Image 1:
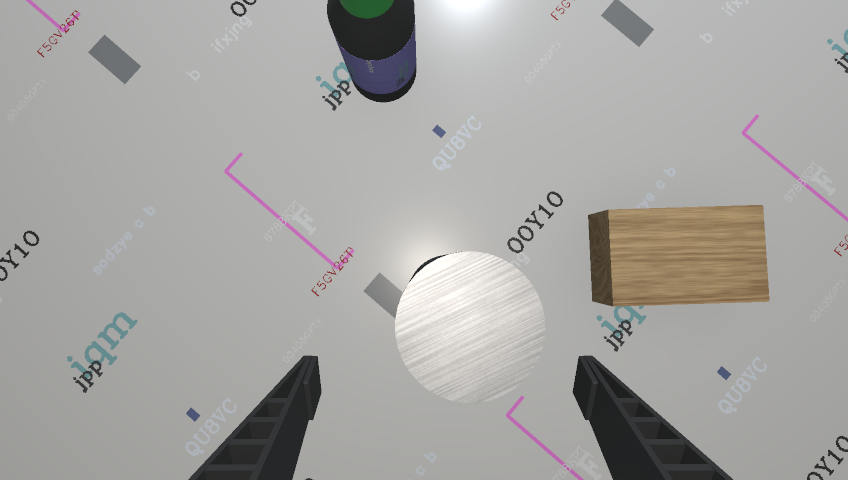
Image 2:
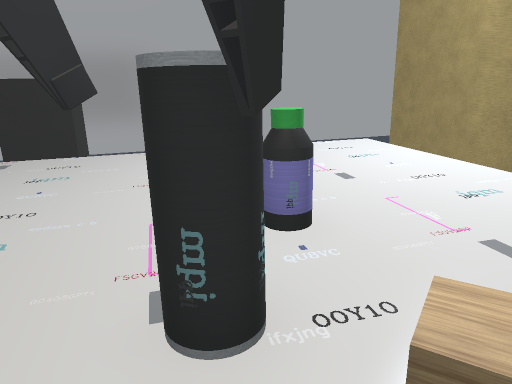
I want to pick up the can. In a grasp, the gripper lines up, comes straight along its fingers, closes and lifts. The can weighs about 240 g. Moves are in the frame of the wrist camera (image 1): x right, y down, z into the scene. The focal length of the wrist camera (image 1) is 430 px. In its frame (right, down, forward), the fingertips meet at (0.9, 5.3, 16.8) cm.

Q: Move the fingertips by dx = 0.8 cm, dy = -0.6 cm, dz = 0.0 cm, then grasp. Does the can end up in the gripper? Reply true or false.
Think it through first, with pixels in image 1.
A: Open fingertips: (340, 357) and (594, 357)
Their height above the table: 11.6 cm
Way in: clear.
The fingers overlap it by 2.1 cm from their tips.
Width at the pads: 5.0 cm
Once gripped, the pads press on it about 20° from head-on.
Weight: about 240 g
Center of mass: (455, 305)
The pads can hold that.
Answer: true

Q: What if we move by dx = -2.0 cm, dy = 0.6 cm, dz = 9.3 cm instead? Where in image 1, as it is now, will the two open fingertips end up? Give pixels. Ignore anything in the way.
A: (323, 335) and (487, 336)

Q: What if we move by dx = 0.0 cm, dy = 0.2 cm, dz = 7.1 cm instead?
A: (350, 338) and (530, 338)

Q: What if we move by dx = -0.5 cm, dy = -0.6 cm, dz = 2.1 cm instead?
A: (321, 345) and (547, 345)

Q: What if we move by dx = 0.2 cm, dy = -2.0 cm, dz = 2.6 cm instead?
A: (337, 310) and (558, 310)
